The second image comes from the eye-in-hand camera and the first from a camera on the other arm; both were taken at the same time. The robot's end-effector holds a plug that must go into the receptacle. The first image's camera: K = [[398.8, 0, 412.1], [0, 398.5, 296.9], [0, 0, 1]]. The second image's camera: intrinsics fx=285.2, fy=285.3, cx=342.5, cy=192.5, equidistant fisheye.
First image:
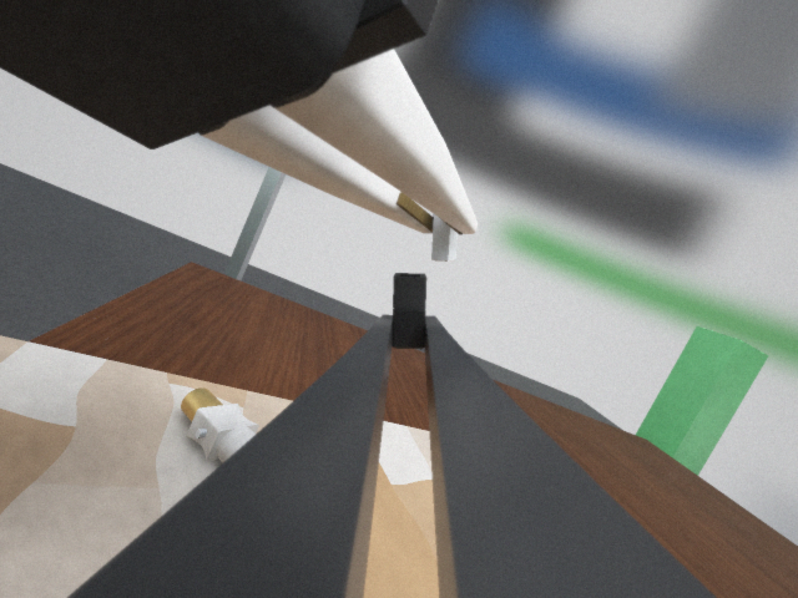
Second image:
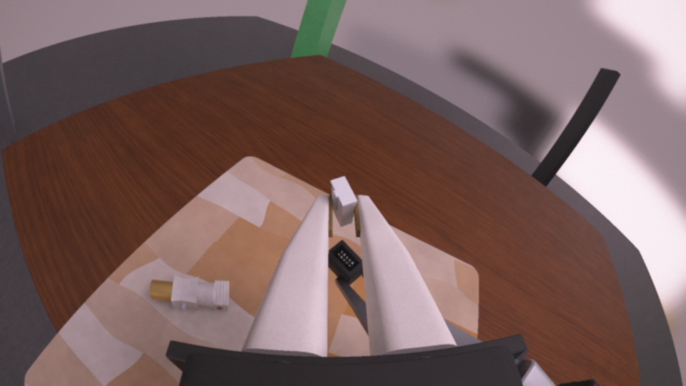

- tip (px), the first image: x=443, y=260
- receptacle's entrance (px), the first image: x=410, y=275
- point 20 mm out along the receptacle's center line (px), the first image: x=411, y=216
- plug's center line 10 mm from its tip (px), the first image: x=445, y=234
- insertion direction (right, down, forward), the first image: [-0.03, 0.99, 0.14]
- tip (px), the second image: x=341, y=214
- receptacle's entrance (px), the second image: x=345, y=257
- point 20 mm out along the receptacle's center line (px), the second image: x=347, y=243
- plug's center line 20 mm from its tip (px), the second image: x=343, y=194
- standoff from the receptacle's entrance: 4.6 mm
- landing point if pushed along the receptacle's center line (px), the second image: x=341, y=218
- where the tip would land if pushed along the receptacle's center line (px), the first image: x=443, y=272
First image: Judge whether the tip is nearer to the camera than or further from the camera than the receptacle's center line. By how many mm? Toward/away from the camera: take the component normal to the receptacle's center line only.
further, 18.4 mm
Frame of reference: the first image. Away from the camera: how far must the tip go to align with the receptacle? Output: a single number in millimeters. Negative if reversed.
-18.4
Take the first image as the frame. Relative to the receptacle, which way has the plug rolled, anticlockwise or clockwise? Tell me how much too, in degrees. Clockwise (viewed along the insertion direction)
clockwise, 19.1°
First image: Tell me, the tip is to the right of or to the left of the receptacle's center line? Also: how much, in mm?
right, 12.1 mm
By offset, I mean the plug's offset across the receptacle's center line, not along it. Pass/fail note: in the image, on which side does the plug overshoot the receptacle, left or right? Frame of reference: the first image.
Right
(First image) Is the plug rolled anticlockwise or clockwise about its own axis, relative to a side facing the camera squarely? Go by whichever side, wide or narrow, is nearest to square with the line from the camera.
clockwise
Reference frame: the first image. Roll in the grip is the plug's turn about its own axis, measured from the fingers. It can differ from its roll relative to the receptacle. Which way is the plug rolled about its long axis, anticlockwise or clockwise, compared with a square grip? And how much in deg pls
anticlockwise, 22.0°
